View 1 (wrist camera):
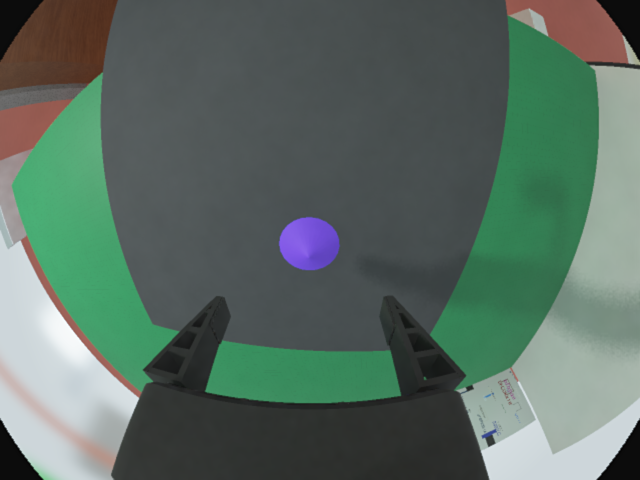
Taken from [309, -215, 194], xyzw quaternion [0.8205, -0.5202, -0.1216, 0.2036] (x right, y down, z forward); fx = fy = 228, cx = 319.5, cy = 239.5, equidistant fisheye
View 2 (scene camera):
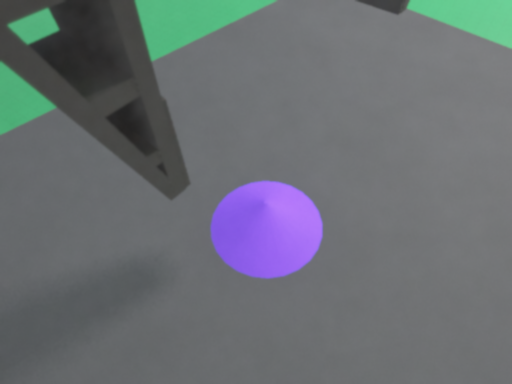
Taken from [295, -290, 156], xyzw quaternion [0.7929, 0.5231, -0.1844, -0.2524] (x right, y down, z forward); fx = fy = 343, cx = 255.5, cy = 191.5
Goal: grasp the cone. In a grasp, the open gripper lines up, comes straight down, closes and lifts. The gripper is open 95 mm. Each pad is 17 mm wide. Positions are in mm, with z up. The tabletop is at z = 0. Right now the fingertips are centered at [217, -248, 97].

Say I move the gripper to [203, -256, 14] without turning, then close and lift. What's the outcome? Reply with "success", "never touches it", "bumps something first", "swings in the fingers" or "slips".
slips
